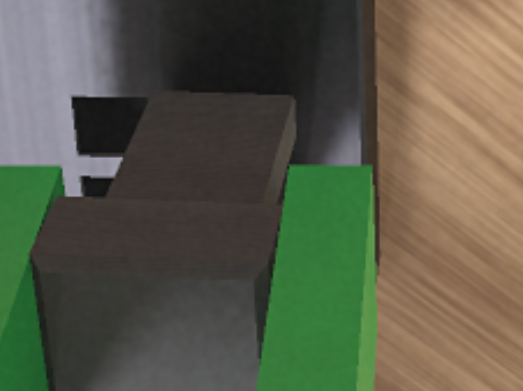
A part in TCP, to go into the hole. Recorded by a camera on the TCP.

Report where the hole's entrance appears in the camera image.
(158, 168)
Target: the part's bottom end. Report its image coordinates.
(227, 153)
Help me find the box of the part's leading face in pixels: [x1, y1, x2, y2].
[153, 90, 299, 214]
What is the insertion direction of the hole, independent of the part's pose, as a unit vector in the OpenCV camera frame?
[0.04, -0.42, 0.90]
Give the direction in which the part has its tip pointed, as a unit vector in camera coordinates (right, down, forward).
[0.07, -0.44, 0.89]
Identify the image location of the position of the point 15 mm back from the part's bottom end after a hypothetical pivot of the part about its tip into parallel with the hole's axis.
(199, 245)
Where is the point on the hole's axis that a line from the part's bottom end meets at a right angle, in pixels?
(154, 179)
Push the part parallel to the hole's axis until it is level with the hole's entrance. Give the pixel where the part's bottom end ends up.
(231, 142)
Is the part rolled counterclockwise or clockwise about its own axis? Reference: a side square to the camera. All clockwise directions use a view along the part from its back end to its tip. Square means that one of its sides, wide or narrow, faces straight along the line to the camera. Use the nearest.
counterclockwise
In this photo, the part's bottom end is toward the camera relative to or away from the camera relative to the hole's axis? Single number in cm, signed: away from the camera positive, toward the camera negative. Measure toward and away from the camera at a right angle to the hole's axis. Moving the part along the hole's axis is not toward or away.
-0.52
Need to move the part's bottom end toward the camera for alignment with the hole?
no
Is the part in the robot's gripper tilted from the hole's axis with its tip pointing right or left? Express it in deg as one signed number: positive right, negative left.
+1.2
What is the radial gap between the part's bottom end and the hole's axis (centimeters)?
0.78 cm
